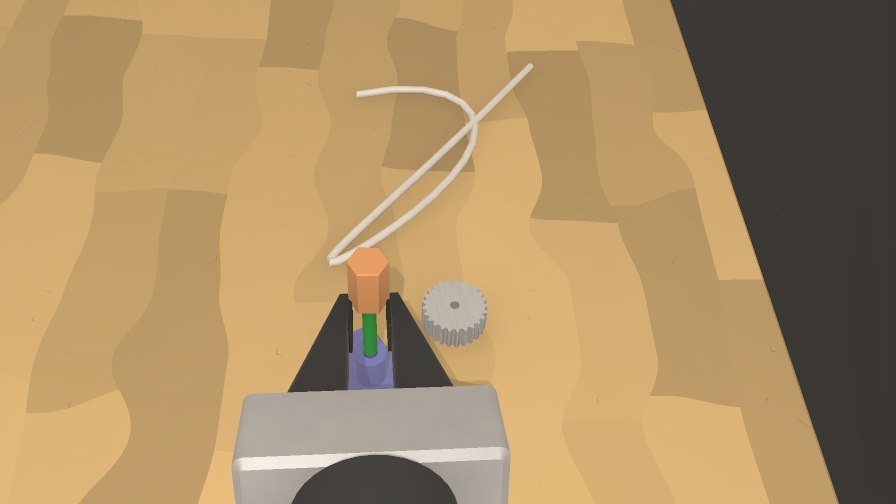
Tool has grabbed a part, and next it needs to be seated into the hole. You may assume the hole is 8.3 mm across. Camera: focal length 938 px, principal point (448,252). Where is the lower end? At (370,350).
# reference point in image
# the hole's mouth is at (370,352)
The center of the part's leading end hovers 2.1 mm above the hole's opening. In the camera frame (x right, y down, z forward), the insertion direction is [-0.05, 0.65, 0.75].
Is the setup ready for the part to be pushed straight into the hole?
Yes. It's lined up and straight, so guide it straight in.
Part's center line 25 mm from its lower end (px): (369,323)
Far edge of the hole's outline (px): (370,346)
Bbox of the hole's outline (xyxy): [362, 346, 377, 358]
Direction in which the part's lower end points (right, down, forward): [-0.05, 0.65, 0.75]
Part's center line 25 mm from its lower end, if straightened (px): (369,323)
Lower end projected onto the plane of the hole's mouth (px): (370,352)
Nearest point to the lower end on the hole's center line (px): (370,350)
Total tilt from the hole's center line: 0 degrees
